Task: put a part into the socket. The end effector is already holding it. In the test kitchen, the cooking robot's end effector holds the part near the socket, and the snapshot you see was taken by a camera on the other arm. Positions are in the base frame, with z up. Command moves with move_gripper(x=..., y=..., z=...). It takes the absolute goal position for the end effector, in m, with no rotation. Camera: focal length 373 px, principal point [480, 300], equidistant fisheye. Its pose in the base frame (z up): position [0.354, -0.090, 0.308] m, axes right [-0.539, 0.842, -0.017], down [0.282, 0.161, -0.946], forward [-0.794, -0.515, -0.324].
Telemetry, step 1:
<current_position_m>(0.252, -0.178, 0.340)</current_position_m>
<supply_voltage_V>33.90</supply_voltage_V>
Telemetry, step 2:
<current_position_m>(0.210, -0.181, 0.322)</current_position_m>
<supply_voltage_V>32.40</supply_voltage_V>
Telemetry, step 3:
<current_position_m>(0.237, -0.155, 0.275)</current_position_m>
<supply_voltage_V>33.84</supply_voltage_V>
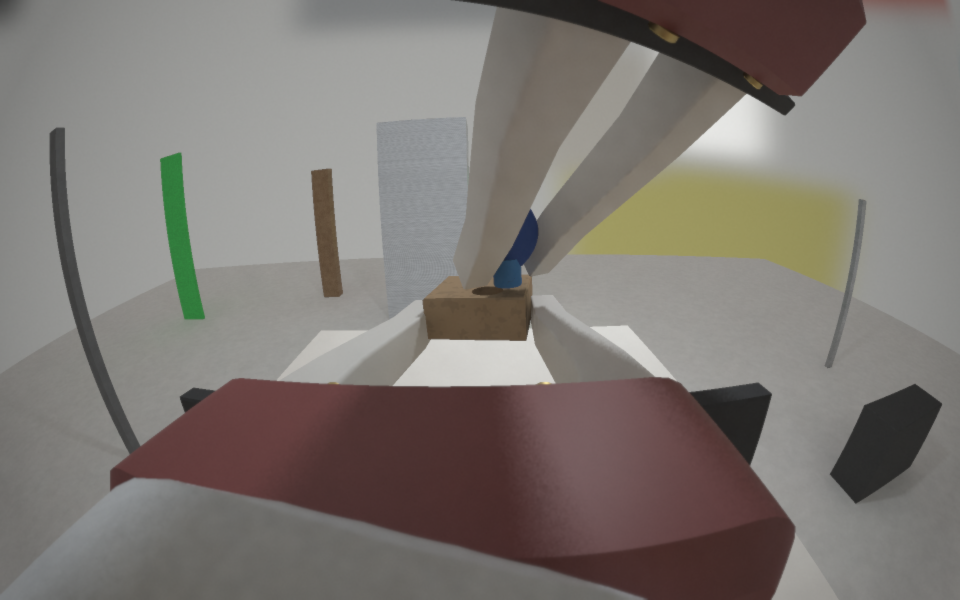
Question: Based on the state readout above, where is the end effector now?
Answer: (0.237, -0.155, 0.275)
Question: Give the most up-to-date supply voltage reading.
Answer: 33.84 V
